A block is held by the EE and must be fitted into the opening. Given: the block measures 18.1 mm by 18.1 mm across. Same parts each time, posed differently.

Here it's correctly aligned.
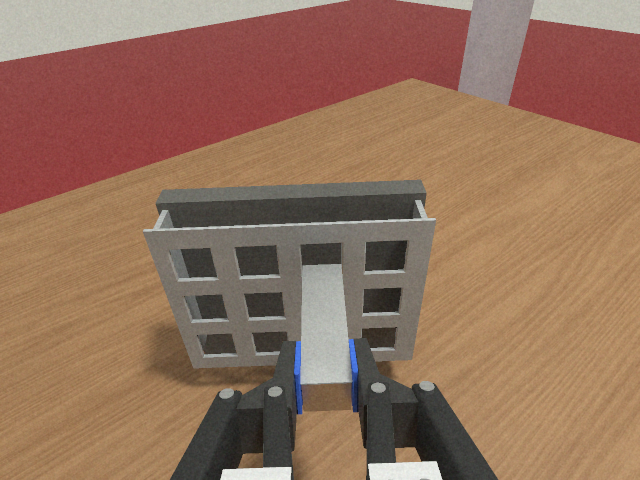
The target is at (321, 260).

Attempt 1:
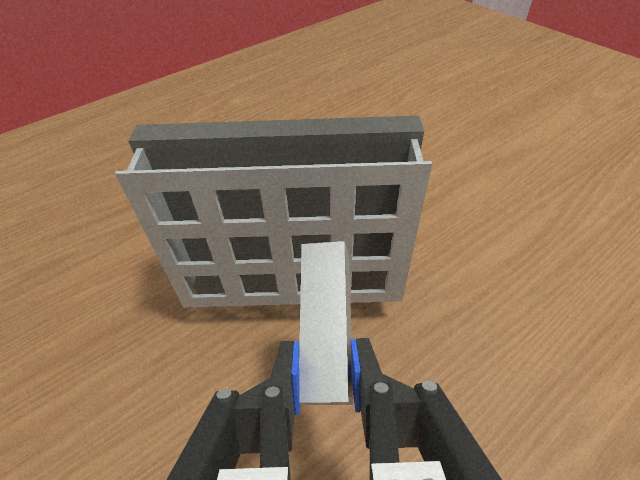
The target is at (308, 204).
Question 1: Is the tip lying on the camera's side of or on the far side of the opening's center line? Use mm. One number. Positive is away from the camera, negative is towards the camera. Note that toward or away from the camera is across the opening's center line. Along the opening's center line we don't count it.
+2

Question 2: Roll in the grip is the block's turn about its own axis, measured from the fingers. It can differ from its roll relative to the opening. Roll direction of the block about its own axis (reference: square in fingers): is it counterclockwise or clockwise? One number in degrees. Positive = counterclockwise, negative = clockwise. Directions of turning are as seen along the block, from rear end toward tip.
+9

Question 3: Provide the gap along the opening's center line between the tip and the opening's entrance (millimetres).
27

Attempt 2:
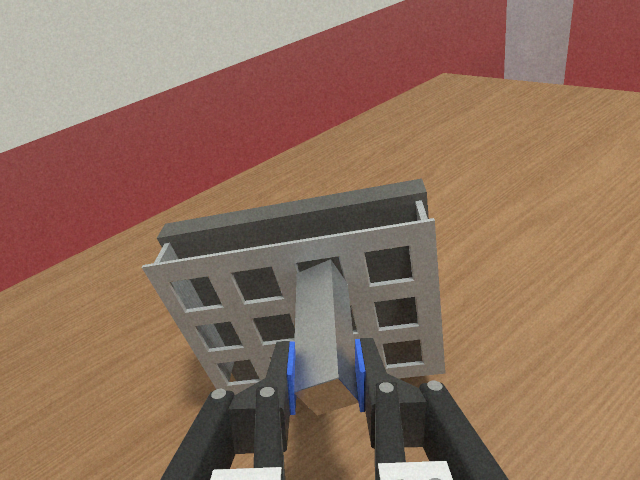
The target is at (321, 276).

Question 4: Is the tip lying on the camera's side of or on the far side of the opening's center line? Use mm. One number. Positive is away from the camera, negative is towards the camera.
0

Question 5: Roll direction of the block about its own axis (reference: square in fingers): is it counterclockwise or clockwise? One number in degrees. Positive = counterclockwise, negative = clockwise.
+26

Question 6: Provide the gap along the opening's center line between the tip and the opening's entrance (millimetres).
1

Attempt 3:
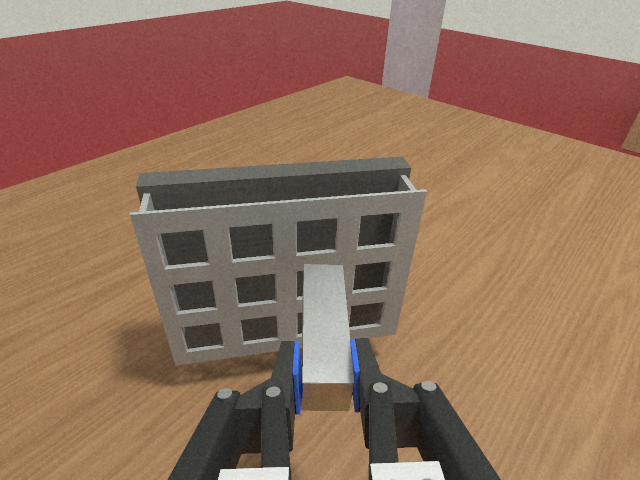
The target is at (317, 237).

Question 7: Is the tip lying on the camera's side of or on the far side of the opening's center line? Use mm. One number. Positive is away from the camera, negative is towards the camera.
+9

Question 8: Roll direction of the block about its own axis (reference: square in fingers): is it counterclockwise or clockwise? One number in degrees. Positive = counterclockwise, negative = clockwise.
-5

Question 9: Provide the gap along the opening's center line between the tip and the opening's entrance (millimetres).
20

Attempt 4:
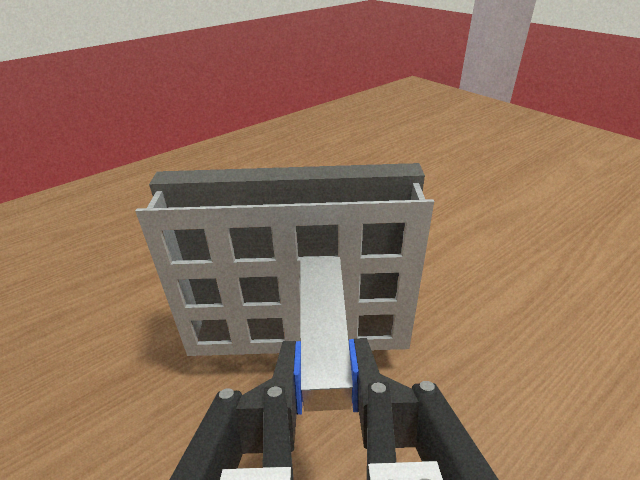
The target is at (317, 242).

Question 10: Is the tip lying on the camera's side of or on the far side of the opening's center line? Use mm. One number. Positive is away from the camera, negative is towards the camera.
+4

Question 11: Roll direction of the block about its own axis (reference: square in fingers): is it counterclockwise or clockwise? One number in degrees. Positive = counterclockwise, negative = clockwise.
0

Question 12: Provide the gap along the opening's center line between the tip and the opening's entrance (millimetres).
16

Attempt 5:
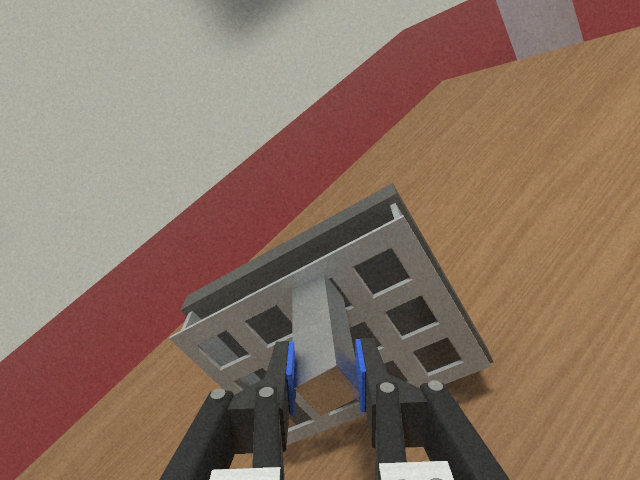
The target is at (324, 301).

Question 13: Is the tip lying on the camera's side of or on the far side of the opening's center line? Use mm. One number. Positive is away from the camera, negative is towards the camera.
-6

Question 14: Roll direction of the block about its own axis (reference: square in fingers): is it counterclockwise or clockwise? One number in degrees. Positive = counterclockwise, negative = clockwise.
+31

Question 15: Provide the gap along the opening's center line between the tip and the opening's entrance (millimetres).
1

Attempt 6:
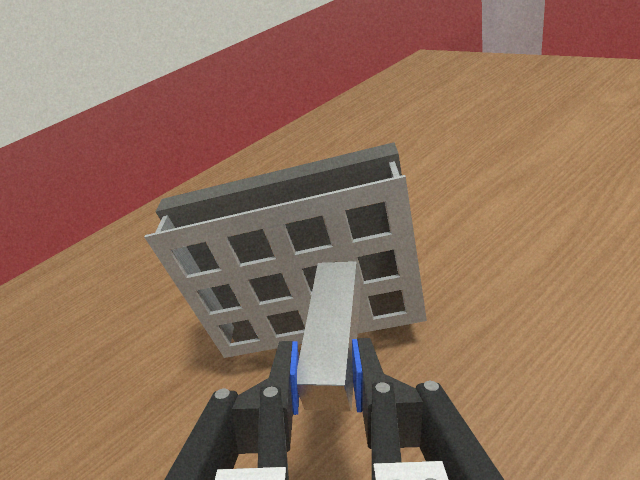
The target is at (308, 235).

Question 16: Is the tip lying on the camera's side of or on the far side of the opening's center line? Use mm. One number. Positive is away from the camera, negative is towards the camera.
+1

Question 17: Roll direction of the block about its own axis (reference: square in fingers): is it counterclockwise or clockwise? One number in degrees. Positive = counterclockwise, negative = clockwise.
+8

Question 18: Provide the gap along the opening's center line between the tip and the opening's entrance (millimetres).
31

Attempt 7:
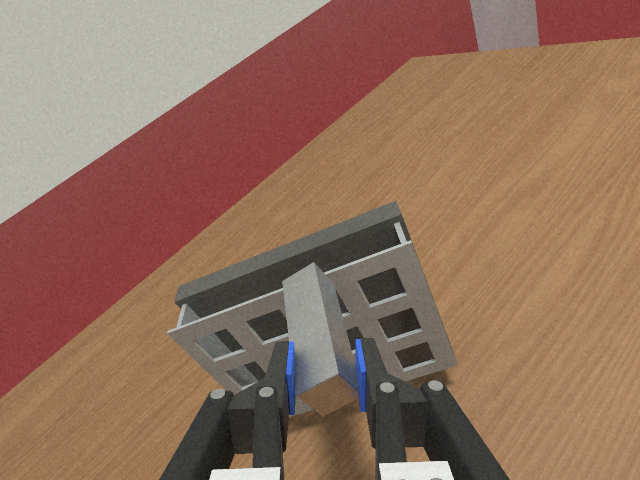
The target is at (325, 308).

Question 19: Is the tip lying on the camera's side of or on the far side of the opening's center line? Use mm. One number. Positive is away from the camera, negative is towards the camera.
-27

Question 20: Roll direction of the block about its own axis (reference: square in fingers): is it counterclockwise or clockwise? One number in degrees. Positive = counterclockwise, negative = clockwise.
+31

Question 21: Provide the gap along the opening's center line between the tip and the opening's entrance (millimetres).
7
